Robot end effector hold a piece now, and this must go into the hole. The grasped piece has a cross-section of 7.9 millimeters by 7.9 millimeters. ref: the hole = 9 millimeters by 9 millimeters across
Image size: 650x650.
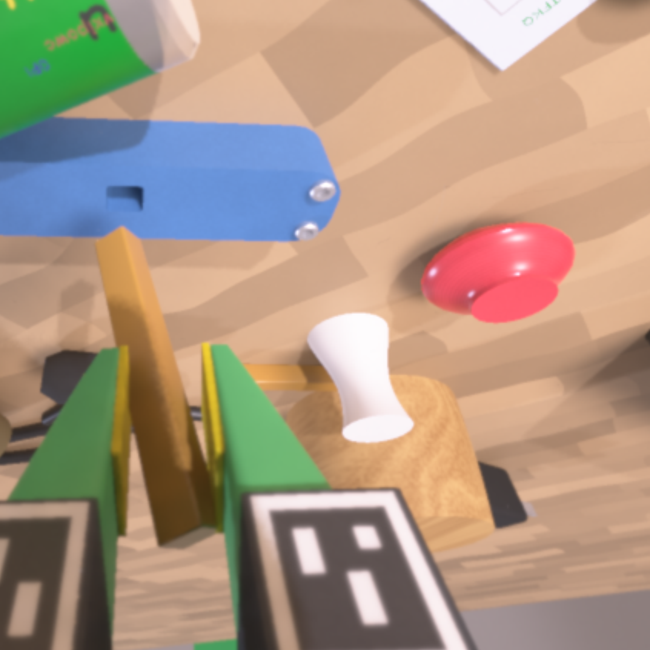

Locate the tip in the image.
[117, 241]
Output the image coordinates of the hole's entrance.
[124, 199]
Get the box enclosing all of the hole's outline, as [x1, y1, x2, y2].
[106, 185, 144, 212]
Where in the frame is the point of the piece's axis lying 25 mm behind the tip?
[143, 345]
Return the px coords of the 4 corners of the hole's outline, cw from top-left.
[106, 185], [144, 186], [142, 212], [106, 211]
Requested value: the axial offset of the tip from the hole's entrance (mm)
12.9 mm
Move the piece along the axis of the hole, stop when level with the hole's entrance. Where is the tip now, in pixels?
[119, 199]
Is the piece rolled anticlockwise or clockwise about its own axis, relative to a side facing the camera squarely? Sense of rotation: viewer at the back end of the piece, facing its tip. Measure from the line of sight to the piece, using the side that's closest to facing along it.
anticlockwise
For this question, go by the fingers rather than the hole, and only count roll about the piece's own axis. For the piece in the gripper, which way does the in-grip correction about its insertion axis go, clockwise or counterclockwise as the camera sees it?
clockwise
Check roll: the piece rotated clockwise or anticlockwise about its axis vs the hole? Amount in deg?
anticlockwise, 36°
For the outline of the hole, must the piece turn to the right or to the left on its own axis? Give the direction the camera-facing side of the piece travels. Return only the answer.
right
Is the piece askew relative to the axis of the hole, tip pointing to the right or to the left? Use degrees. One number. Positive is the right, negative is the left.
-13
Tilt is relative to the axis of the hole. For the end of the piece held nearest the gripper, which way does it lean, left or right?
right
